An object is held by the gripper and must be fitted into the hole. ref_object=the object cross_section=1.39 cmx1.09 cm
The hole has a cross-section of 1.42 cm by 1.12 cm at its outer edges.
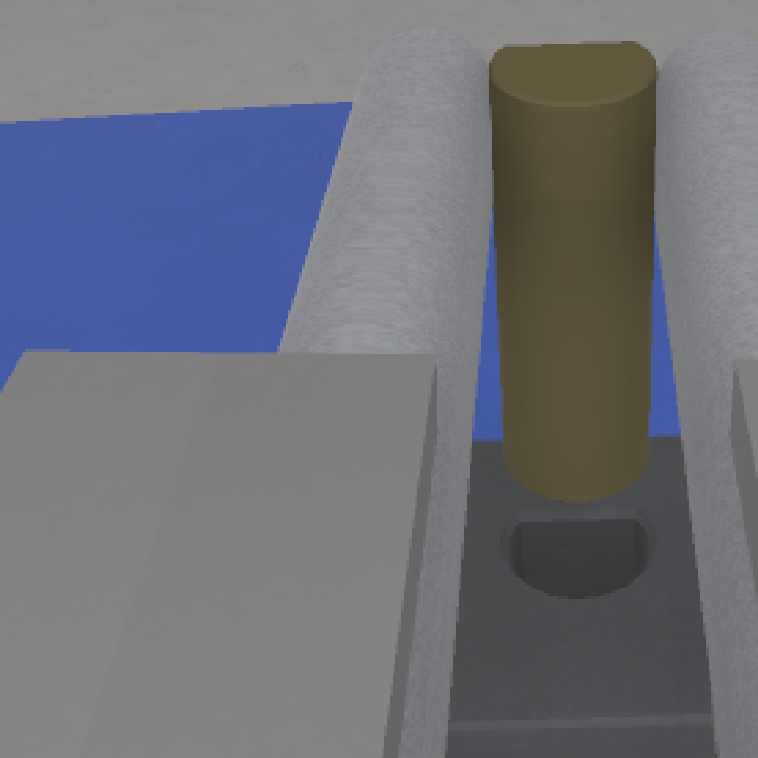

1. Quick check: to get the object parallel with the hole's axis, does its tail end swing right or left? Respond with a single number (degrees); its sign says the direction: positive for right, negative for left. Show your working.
Lower end at (576, 452)
30 mm back along its center line: (573, 184)
If it were straight, that would be at (569, 173)
The difference has a component of 4.4 px right
At about 11.59 px/mm, that's 4.4 / 11.59 = 0.4 mm
Its tail end leans asin(0.4 / 30) = 1° that way, so its lower end points left
Answer: -1
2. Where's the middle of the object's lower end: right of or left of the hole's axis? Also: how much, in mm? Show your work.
Lower end at (576, 452), hole at (578, 542)
Gap along the axis ≈ 10.8 mm
Pushed straight in, it lands at (578, 541)
Its miss has a component of 0.2 px left
Scale that way ≈ 10.18 px/mm
Offset = 0.2 / 10.18 = 0.0 mm
Answer: 0.0 mm
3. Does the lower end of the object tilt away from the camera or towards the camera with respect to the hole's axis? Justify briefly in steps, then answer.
If it were straight, the object would be seen about 52° from end-on
It's seen about 49° from end-on
Its tail end leans 52 - 49 = 3° towards the camera, so its lower end points away from the camera
Answer: Away
